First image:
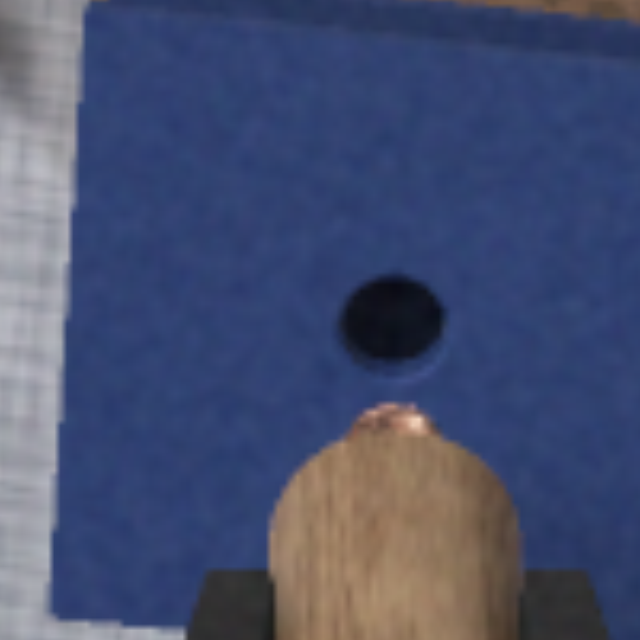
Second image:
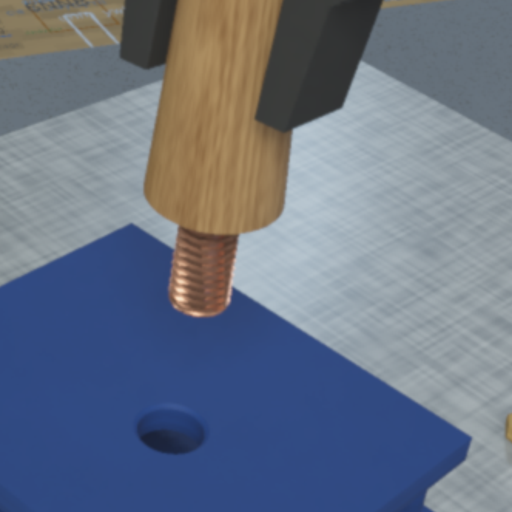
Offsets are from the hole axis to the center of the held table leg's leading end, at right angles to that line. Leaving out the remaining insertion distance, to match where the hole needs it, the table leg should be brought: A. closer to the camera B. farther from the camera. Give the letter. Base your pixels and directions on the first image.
A
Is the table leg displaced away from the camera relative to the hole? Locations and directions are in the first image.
Yes
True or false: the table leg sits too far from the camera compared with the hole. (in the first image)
True
